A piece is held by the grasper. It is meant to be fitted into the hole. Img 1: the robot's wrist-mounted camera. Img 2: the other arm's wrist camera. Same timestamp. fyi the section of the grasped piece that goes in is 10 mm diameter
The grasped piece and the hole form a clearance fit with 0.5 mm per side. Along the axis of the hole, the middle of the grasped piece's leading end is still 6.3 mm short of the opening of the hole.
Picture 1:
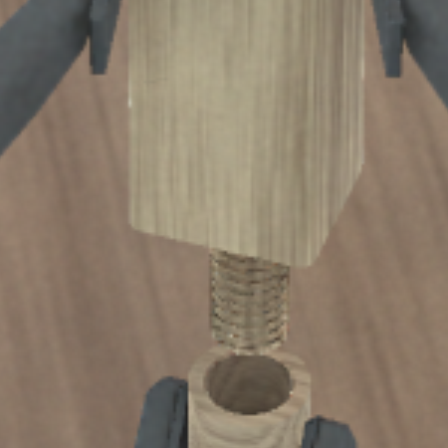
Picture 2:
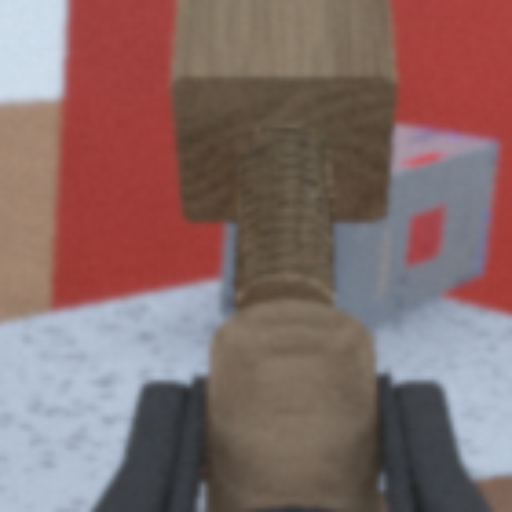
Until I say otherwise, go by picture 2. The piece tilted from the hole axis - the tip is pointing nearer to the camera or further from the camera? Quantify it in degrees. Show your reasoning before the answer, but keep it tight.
Tip at (284, 309)
30 mm back along its center line: (284, 83)
If it were straight, that would be at (285, 86)
The difference has a component of 3.2 px nearer to the camera
At about 6.71 px/mm, that's 3.2 / 6.71 = 0.5 mm
Its rear end leans asin(0.5 / 30) = 1° that way, so its tip points further from the camera
Answer: Further, 1 deg
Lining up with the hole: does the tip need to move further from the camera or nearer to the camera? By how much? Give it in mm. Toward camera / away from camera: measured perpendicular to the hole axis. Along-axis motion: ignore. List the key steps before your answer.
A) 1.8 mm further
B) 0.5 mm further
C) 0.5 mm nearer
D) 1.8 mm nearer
Picture 2: tip at (284, 309), hole at (292, 351)
Picture 1: tip at (249, 329), hole at (249, 381)
Let g be the gap along the axis, d the offset away from picture 2's camera, and s the offset to the right in picture 2
s ≈ -0.7 mm
In picture 2 it looks 4.0 mm out along the axis: 0.81 g - 0.59 d = 4.0
In picture 1 it looks 6.0 mm out along the axis: 0.75 g + 0.62 d - 0.22 s = 6.0
Solving: g = 6.3 mm, d = 1.8 mm
Answer: D
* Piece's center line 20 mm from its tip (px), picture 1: (250, 193)
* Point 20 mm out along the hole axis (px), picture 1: (251, 246)
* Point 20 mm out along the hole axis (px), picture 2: (291, 189)
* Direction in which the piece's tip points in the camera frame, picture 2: [0.02, 0.80, -0.60]
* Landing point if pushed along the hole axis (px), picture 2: (284, 362)
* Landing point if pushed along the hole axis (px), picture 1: (249, 370)
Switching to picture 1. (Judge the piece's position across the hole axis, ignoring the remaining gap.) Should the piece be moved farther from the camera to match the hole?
No
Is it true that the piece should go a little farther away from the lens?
No
